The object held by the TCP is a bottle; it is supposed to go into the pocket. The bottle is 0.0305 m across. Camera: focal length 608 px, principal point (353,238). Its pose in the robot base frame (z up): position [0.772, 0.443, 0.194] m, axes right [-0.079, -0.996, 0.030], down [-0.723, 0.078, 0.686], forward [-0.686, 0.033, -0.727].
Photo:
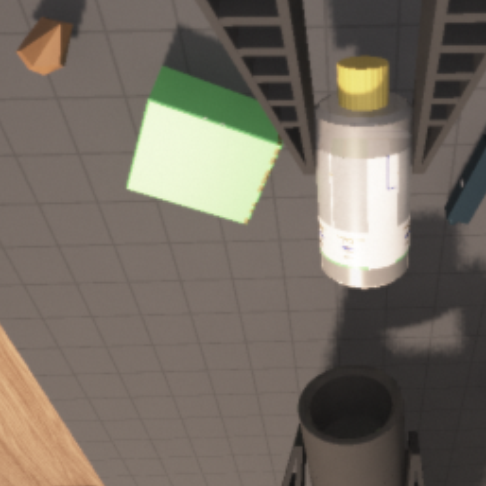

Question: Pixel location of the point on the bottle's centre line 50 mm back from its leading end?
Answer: (363,131)
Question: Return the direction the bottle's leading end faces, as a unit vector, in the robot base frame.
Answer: [-0.97, 0.07, 0.22]
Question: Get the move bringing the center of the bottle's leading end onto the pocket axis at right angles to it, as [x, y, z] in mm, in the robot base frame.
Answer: [0.1, 10.9, 0.3]
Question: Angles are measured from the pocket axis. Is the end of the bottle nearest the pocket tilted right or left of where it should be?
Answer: left
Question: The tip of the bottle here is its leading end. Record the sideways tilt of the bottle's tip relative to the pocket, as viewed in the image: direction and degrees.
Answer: Left, 3.9°
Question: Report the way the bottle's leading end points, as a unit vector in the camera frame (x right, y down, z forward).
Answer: [0.02, 0.86, 0.51]
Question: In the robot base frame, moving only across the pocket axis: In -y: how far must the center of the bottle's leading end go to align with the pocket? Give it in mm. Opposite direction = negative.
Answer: -10.9
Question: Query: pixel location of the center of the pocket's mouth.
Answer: (350,401)
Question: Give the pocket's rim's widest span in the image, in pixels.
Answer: 83 px
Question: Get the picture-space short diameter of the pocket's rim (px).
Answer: 62 px
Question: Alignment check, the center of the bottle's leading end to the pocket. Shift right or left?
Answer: Left
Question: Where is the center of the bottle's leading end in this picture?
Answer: (364,266)
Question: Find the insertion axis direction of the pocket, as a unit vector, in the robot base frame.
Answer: [-0.98, 0.00, 0.20]
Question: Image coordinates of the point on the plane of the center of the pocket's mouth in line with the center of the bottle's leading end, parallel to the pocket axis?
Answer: (376,398)
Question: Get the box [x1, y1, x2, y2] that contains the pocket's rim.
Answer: [309, 371, 391, 434]
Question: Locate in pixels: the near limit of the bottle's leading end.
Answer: (368,287)
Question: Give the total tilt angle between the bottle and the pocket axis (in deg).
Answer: 4.0 degrees
